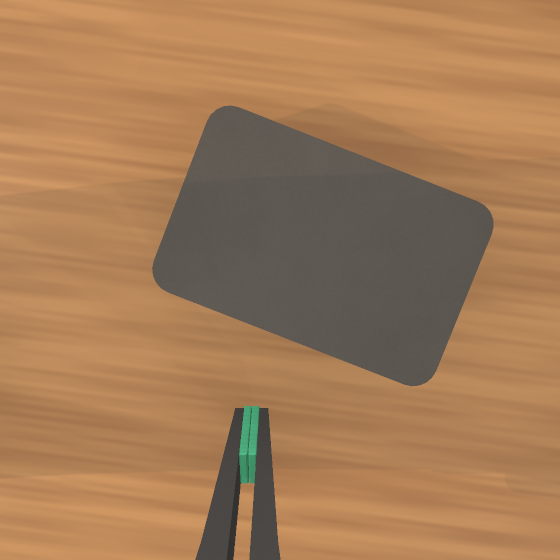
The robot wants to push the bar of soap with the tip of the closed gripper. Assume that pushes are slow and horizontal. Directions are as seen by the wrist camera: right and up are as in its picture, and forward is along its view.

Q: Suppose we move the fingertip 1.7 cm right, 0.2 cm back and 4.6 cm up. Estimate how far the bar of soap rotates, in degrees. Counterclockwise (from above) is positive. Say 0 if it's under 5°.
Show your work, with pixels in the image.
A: The push goes from (252, 419) to (302, 283).
In the image, it goes mostly up.
The center of mass is at (318, 248).
The push's line passes through the center of mass.
Pushing up, through the center of mass, slides it with almost no turn.
Answer: 0

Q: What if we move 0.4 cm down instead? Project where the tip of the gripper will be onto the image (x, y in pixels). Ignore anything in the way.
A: (252, 431)

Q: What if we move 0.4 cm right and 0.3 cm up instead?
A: (263, 410)
